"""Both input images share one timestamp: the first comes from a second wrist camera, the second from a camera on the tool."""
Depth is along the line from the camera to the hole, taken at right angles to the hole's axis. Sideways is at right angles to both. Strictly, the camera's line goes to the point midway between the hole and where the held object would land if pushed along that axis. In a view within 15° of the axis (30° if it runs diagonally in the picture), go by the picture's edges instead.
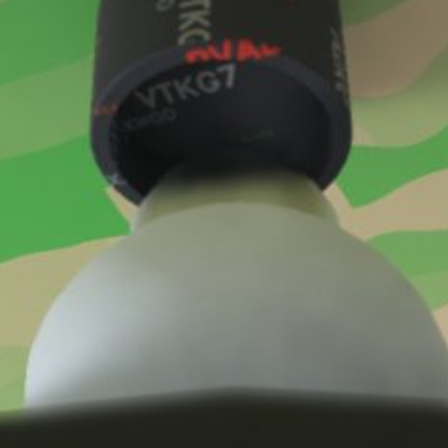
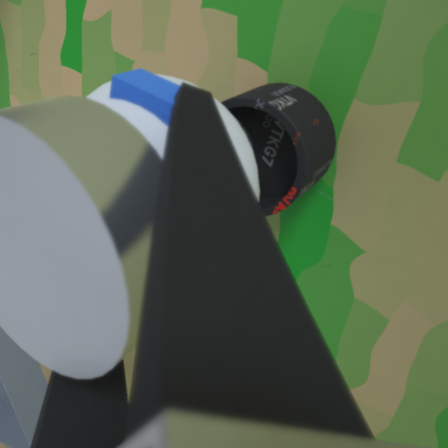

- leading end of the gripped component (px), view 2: [216, 151]
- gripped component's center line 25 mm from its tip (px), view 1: [237, 350]
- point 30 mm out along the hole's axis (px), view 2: [192, 191]
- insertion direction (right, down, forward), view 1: [-0.02, -0.89, 0.45]
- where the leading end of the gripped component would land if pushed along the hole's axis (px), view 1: [233, 182]
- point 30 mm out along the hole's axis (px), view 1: [224, 319]
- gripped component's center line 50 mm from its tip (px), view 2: [108, 209]
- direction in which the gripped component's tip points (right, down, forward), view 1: [-0.02, -0.89, 0.45]
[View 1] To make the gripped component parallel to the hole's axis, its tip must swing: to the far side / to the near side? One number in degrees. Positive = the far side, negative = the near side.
0
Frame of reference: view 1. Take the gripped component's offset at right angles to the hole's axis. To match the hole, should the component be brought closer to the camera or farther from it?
Closer
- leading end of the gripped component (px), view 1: [234, 209]
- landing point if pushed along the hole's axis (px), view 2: [224, 147]
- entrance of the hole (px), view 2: [245, 159]
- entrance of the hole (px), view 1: [221, 147]
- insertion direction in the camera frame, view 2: [0.64, -0.37, 0.68]
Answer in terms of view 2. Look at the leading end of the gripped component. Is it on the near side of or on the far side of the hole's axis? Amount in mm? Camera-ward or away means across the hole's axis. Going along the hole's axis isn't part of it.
far side, 4.5 mm
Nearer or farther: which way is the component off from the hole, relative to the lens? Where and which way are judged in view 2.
Farther
